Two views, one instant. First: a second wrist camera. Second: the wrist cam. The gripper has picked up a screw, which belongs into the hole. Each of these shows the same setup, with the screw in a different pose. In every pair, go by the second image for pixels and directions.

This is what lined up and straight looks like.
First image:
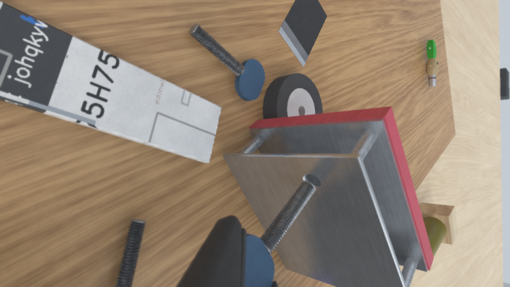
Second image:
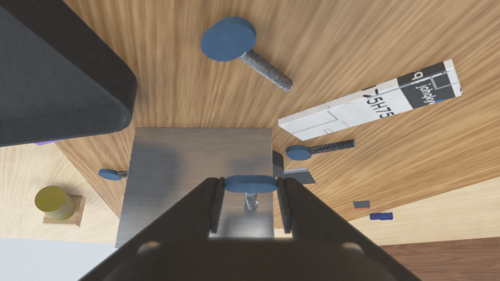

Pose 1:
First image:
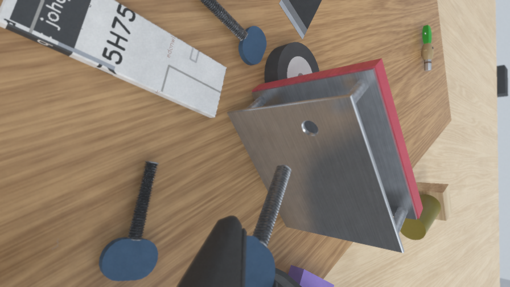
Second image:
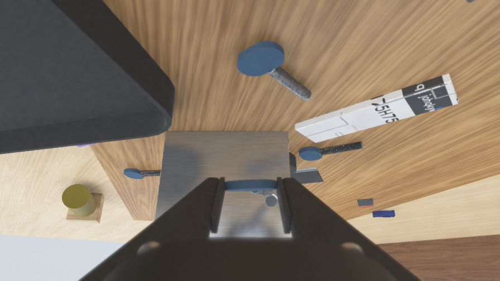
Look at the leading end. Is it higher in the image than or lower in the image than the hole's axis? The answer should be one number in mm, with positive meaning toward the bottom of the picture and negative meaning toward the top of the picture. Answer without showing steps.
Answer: 0.4

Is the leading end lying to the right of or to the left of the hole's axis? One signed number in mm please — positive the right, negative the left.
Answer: -3.2

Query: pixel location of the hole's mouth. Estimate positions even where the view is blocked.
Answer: (271, 200)

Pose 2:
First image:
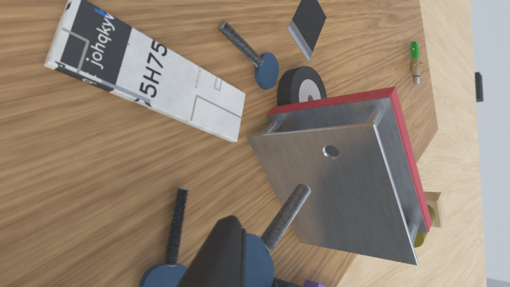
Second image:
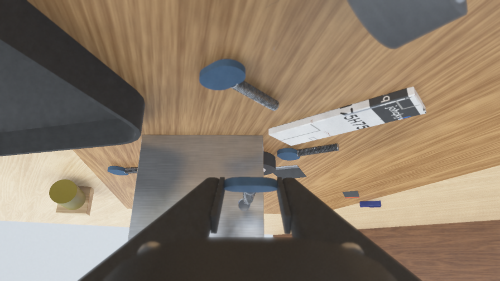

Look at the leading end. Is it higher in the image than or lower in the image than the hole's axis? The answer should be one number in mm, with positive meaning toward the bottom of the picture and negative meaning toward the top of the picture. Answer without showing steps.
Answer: 1.2

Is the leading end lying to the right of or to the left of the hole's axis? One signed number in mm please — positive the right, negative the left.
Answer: 2.7

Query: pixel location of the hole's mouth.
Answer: (244, 204)

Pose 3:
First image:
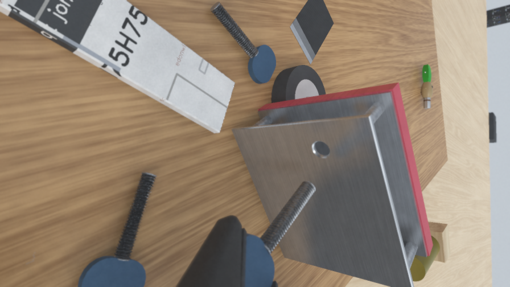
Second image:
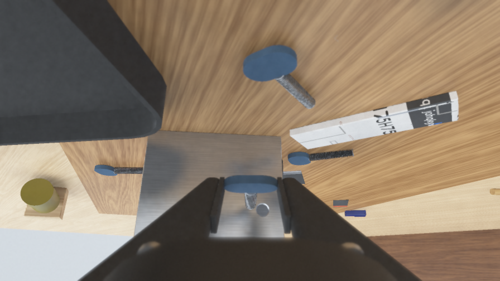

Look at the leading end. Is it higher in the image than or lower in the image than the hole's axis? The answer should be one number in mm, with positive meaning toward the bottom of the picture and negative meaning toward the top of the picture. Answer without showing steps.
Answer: -0.8

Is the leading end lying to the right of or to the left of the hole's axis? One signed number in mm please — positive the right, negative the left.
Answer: -8.5

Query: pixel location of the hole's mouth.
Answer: (262, 210)

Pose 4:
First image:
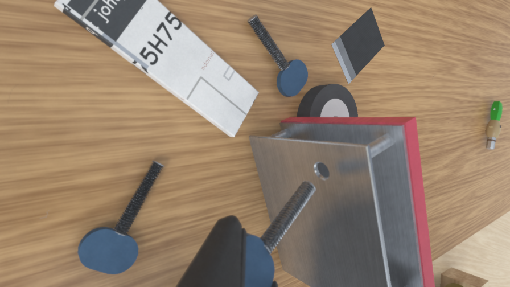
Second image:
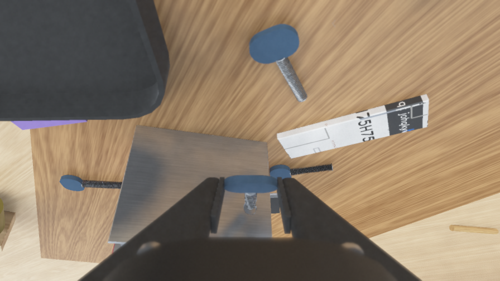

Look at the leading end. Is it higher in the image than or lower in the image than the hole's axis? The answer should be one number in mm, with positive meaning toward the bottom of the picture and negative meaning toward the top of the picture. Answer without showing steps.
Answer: 1.6

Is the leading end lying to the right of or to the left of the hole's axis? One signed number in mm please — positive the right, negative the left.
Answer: -2.1

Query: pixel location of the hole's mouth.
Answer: (250, 208)

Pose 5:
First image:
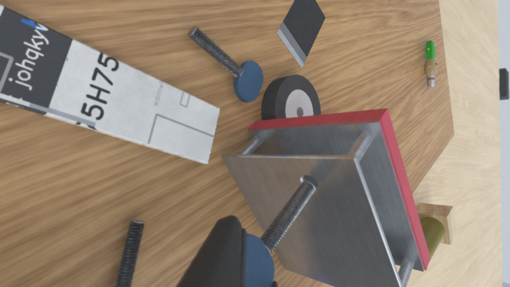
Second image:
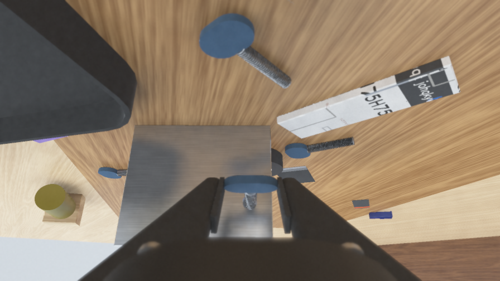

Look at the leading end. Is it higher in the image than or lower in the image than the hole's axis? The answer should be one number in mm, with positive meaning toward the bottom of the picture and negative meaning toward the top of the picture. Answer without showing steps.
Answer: 1.6

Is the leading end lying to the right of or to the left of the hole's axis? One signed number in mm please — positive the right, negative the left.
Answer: 0.6

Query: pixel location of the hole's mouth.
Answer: (249, 202)
